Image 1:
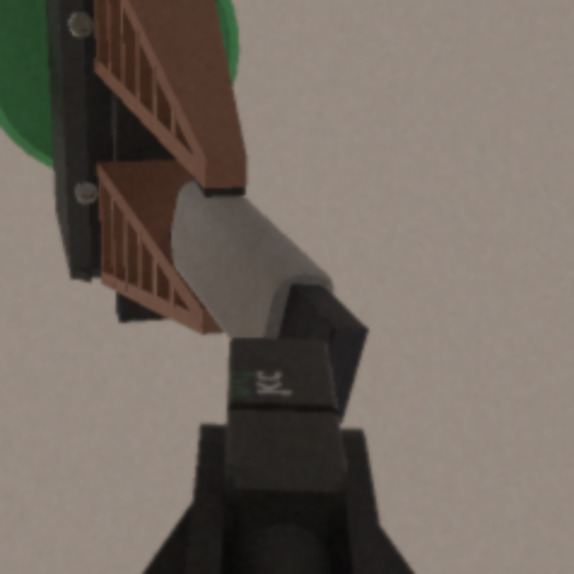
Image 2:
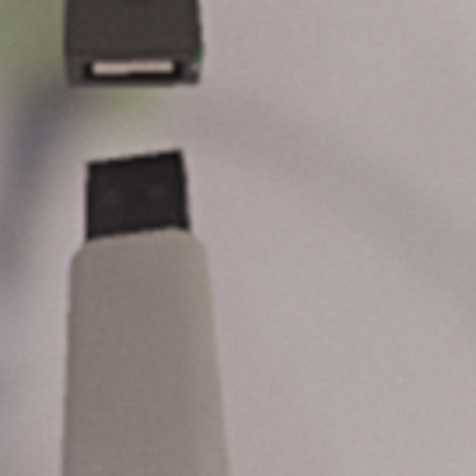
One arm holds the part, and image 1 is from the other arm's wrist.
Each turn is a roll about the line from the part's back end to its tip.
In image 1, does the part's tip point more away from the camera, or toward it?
toward
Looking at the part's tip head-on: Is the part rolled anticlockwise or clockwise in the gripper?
clockwise
